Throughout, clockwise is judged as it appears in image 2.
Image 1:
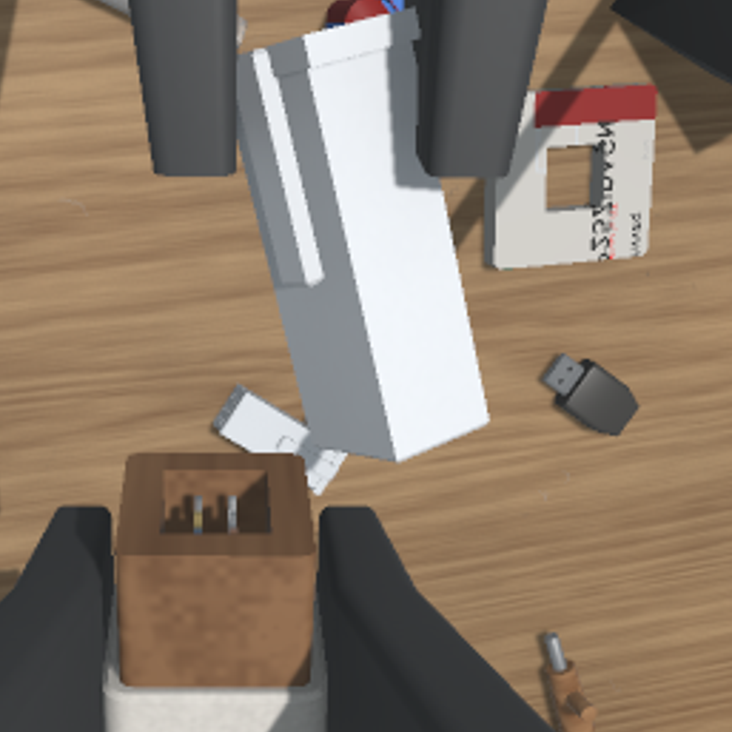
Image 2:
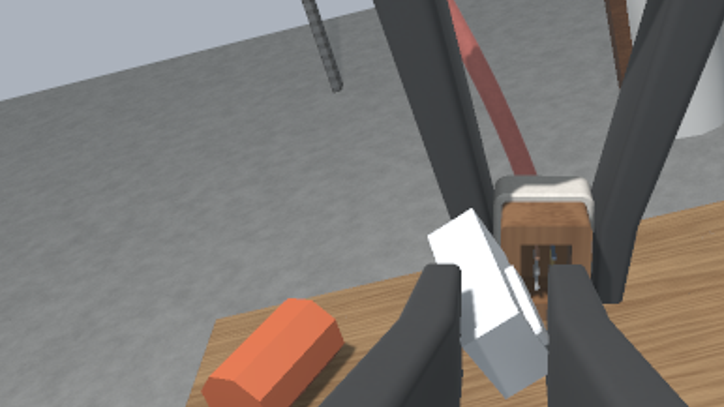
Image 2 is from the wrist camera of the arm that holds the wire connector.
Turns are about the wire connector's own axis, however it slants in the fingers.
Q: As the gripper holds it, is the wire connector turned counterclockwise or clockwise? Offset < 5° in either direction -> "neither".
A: counterclockwise
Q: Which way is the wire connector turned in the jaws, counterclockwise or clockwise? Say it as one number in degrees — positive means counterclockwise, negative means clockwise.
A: 29
